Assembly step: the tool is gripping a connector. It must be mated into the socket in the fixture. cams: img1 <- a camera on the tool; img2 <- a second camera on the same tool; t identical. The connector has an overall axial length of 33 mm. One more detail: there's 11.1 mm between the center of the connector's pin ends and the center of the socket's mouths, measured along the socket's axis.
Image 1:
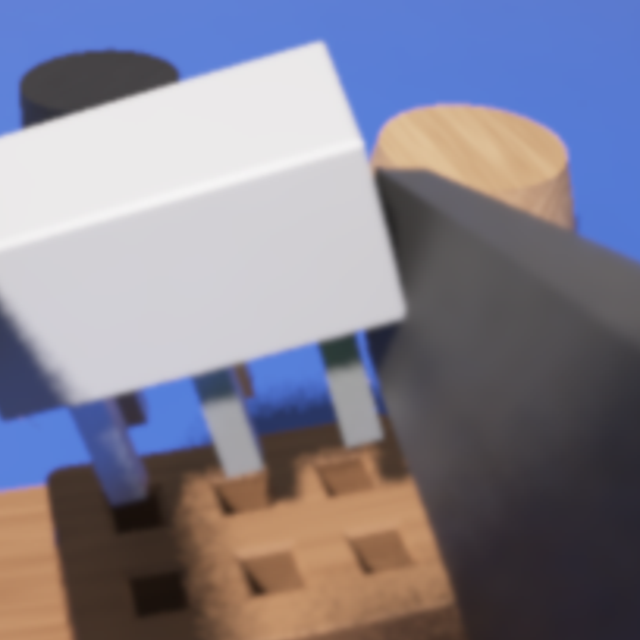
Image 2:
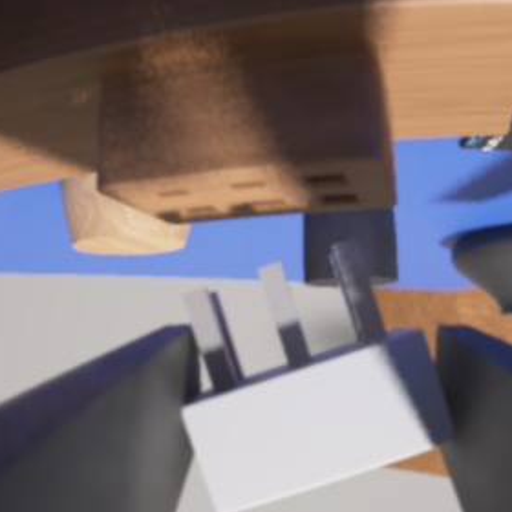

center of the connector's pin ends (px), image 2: (271, 269)
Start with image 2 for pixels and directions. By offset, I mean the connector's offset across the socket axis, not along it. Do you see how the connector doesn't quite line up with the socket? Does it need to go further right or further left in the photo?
It needs to go further left.
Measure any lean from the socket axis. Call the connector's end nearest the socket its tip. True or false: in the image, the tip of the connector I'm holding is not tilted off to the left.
False
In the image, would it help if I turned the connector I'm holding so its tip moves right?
Yes
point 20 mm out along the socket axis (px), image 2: (260, 323)
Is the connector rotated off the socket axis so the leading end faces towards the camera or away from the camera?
towards
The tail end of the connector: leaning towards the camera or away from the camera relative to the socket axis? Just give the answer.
away
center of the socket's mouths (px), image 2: (257, 197)
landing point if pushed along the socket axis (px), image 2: (269, 202)
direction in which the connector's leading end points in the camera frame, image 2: [-0.31, -0.95, -0.06]
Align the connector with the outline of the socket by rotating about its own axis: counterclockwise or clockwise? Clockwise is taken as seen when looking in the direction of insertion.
counterclockwise
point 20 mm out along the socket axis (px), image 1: (262, 381)
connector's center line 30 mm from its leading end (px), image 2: (328, 444)
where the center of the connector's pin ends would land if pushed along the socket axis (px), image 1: (240, 502)
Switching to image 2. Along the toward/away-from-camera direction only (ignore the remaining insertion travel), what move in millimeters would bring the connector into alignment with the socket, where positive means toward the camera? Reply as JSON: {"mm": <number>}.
{"mm": 4.1}
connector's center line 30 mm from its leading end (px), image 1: (151, 172)
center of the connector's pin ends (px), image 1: (241, 425)
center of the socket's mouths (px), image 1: (257, 528)
